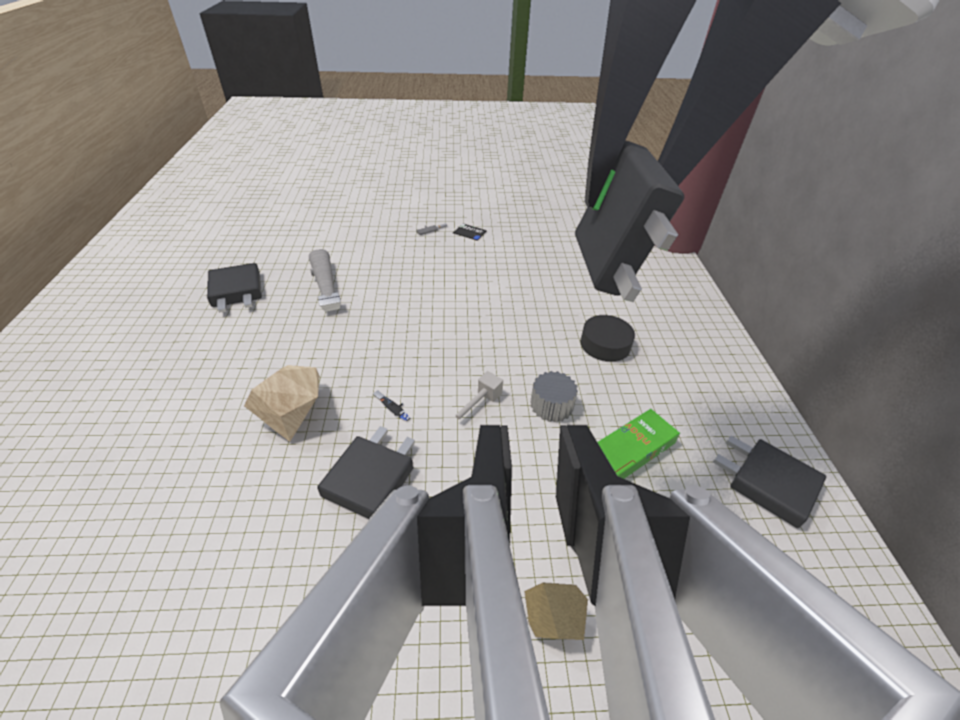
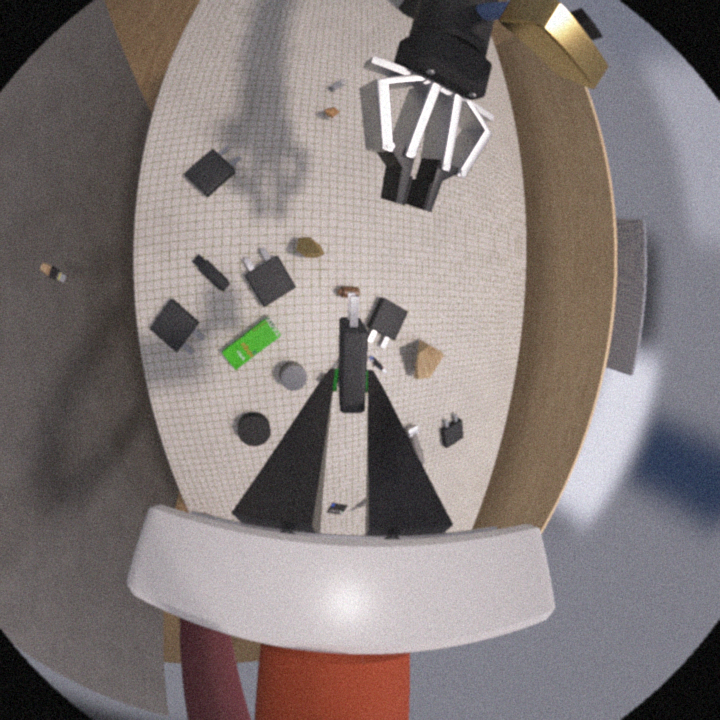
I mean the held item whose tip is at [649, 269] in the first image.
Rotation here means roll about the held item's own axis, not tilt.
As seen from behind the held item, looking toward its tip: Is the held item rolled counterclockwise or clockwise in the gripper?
clockwise

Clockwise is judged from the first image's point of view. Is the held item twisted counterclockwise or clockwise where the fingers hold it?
counterclockwise
